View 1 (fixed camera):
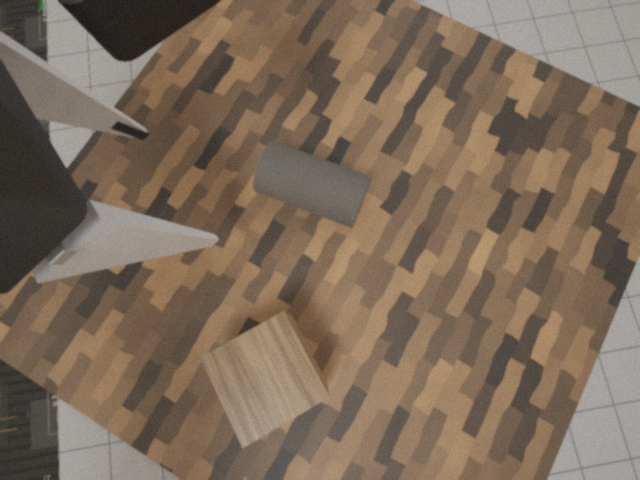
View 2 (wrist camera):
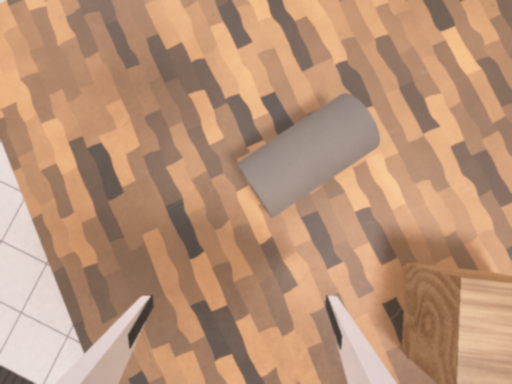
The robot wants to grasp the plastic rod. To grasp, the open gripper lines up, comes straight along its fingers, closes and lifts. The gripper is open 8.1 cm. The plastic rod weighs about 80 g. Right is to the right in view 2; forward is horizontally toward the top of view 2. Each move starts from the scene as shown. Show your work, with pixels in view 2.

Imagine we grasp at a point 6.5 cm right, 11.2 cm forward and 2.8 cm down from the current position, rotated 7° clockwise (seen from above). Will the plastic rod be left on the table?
Open fingertips: (285, 87) and (421, 103)
Their height above the table: 2.4 cm
Way in: clear.
The fingers overlap it by 1.4 cm from their tips.
They only catch its edge, so the first finger pushes it aside.
Answer: Yes

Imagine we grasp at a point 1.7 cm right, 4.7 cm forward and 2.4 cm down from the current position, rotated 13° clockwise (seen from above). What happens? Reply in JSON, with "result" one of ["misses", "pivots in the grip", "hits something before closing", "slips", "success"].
Open fingertips: (202, 189) and (344, 220)
Their height above the table: 2.8 cm
Way in: clear.
The fingers overlap it by 0.7 cm from their tips.
They meet a corner or a slope.
That's too steep for friction to hold.
Answer: {"result": "slips"}

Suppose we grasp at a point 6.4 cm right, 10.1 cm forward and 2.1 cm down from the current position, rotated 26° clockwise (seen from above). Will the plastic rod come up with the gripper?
Open fingertips: (290, 78) and (421, 137)
Their height above the table: 3.2 cm
Way in: clear.
The fingers overlap it by 0.8 cm from their tips.
They meet a corner or a slope.
That's too steep for friction to hold.
Answer: No

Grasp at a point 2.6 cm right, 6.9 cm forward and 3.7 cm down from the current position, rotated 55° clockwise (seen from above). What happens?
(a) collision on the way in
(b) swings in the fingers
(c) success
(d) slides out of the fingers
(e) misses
Open fingertips: (248, 116) and (326, 223)
Their height above the table: 1.5 cm
Way in: clear.
The fingers overlap it by 2.6 cm from their tips.
Width at the pads: 3.8 cm
Once gripped, the pads press on it head-on.
Weight: about 80 g
Center of mass: (306, 156)
The pads can hold that.
Answer: c

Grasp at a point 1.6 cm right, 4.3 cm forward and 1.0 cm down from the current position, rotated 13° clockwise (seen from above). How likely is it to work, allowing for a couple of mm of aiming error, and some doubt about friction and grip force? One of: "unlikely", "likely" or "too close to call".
Open fingertips: (196, 194) and (349, 227)
Their height above the table: 4.2 cm
Way in: clear.
Between the pads: nothing. They close 0.6 cm short of it.
Answer: unlikely

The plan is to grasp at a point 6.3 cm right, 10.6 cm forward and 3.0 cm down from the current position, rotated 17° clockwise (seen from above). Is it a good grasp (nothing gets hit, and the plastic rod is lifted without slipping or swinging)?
Open fingertips: (283, 87) and (414, 125)
Their height above the table: 2.2 cm
Way in: clear.
The fingers overlap it by 1.9 cm from their tips.
They meet a corner or a slope.
That's too steep for friction to hold.
Answer: No
